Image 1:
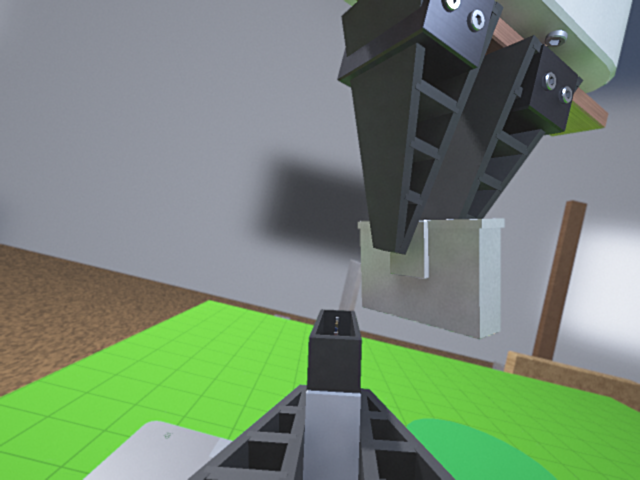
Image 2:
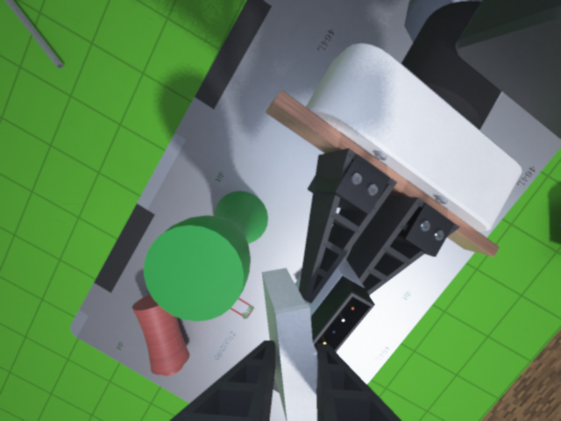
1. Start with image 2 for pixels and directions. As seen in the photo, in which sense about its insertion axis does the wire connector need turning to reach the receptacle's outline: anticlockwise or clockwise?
clockwise
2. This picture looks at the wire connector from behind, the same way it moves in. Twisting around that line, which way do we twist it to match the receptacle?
Clockwise.
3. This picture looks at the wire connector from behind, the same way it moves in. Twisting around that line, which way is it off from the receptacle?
Counterclockwise.
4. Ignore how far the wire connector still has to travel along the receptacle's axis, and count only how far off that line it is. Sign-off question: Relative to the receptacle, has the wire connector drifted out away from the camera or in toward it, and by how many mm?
In toward the camera, 16.4 mm
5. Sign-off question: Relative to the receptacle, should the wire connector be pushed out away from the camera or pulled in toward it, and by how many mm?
Out away from the camera, 16.4 mm
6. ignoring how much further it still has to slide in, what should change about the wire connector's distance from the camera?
make it farther
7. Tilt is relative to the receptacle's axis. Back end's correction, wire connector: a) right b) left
b
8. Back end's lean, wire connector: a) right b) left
a
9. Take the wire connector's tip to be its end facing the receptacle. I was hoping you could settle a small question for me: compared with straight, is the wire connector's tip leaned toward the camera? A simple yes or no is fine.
No
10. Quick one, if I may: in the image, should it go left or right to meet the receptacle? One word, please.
right
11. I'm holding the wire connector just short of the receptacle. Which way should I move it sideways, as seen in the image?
Right.
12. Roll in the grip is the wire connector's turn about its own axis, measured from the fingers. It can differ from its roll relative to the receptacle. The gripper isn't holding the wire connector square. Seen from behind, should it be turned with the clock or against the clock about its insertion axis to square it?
It should be turned with the clock.
